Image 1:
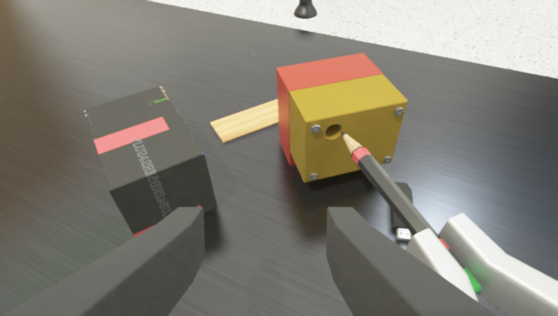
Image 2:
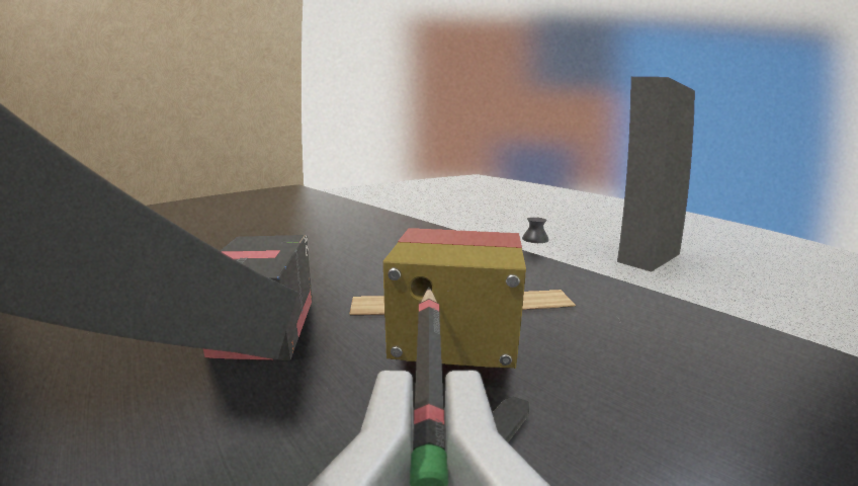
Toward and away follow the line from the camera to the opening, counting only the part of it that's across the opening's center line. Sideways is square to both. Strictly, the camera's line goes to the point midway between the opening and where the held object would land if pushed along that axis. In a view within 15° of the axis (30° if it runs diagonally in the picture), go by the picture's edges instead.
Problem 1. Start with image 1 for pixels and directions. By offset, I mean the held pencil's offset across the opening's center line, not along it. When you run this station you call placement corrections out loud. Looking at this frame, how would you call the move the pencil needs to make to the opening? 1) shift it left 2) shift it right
1

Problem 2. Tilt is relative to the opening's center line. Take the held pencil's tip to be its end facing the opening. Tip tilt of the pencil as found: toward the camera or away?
As found, the tip is tilted 8° toward the camera.

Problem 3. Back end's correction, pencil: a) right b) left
b

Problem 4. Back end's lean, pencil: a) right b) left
a

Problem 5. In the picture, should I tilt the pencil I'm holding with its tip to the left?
No
